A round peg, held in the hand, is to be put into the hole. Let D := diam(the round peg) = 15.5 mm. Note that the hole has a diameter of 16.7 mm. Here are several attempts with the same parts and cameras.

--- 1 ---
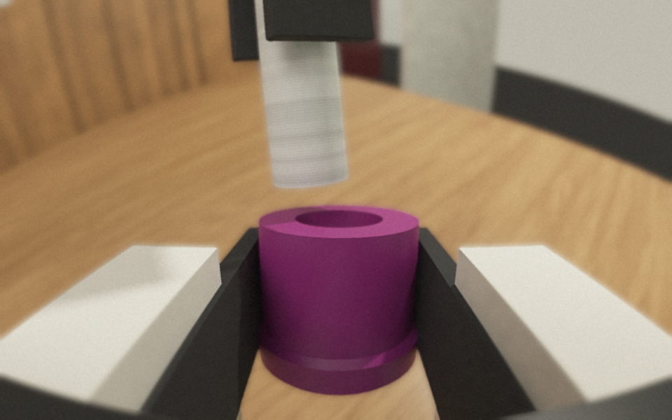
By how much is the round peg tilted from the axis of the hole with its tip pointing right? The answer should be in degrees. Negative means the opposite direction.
6
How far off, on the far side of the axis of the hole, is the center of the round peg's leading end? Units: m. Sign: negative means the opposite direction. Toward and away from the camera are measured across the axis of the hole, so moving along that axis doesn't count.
0.0076
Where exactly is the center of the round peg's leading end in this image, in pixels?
(311, 180)
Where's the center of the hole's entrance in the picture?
(338, 217)

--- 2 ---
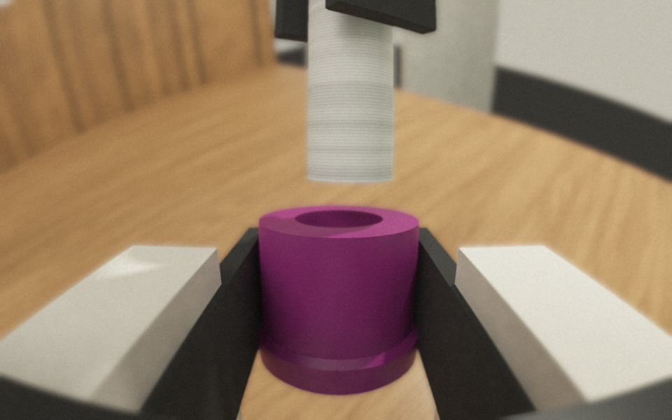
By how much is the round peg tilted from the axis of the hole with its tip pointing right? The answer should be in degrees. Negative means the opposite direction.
0
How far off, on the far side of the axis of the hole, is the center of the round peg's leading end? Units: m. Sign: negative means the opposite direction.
-0.0015
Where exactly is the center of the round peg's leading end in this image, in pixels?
(350, 178)
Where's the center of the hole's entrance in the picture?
(338, 217)

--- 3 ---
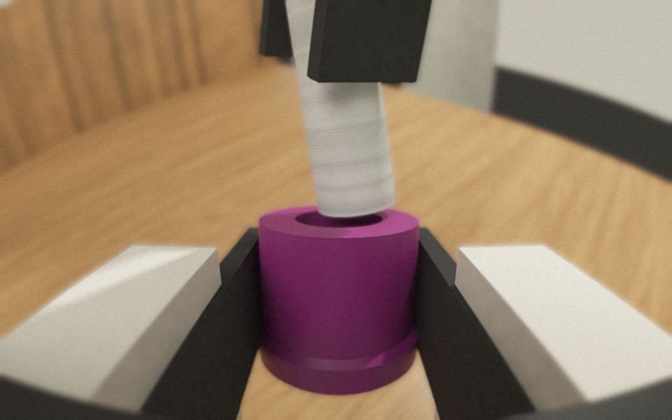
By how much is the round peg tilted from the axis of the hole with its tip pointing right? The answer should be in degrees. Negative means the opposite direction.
9
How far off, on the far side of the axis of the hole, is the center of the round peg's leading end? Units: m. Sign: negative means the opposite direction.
0.0045
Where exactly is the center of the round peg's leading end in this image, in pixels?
(356, 204)
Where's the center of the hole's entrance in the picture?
(338, 217)

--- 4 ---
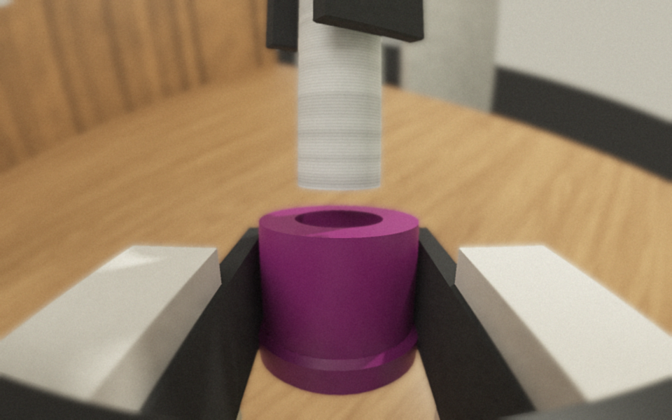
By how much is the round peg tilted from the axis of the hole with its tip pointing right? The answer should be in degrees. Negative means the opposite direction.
0
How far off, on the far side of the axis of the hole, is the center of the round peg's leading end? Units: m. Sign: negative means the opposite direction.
0.0000
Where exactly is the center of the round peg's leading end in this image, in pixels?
(339, 185)
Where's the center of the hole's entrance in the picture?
(338, 217)

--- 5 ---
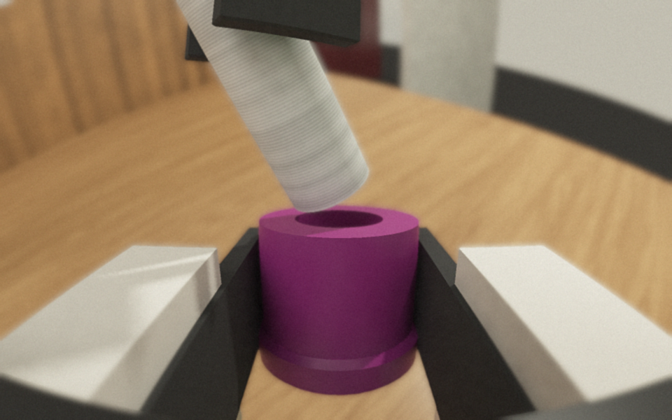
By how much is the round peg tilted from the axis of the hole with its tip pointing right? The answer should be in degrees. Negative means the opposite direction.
24
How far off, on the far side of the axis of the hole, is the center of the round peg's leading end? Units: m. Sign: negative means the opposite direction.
-0.0012
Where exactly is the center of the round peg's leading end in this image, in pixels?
(329, 184)
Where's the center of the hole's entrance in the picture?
(338, 217)

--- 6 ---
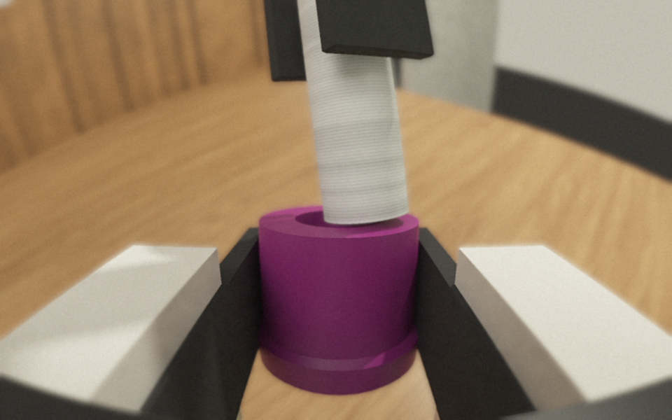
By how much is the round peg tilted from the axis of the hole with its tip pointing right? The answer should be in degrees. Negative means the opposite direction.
7
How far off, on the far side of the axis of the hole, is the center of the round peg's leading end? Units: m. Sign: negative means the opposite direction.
-0.0022
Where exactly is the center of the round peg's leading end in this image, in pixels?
(366, 214)
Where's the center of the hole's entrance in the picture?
(338, 217)

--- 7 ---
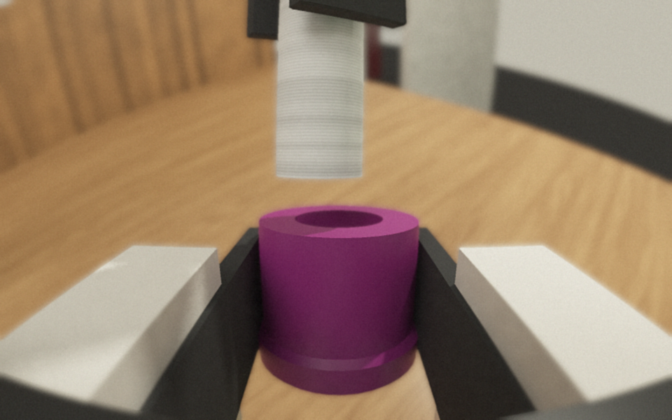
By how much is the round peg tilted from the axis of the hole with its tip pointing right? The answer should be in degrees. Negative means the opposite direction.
0
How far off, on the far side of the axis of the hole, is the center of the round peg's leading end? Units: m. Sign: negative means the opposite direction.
-0.0026
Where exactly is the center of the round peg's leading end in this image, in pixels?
(319, 175)
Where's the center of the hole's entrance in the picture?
(338, 217)
